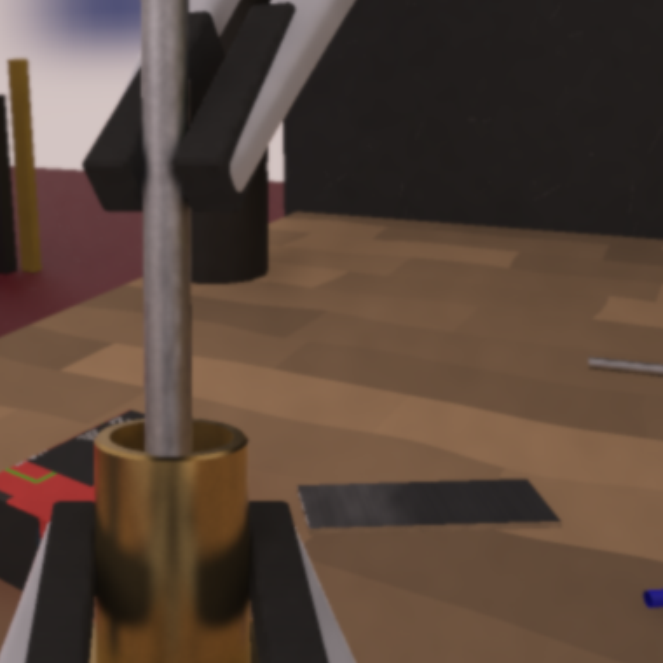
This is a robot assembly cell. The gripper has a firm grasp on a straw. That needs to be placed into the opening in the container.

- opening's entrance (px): (171, 435)
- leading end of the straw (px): (168, 449)
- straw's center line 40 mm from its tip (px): (165, 91)
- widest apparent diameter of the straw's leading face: 47 px
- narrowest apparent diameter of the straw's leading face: 13 px
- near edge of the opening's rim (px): (171, 453)
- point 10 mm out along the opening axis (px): (170, 353)
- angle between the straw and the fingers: 48.3 degrees
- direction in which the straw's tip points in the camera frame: [0.01, 1.00, 0.02]
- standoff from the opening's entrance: 0.08 cm
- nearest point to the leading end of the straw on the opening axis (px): (171, 429)
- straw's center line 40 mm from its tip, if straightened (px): (165, 91)
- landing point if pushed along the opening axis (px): (168, 456)
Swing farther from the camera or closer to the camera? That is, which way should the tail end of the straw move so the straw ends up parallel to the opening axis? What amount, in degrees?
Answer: 0.0 degrees
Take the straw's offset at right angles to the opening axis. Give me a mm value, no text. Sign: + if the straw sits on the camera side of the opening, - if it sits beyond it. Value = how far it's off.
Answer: 8.8
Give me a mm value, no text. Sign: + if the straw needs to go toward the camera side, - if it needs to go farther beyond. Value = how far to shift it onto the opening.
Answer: -8.8
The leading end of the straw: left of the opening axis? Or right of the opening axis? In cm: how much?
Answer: left, 0.03 cm
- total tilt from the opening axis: 0.0 degrees
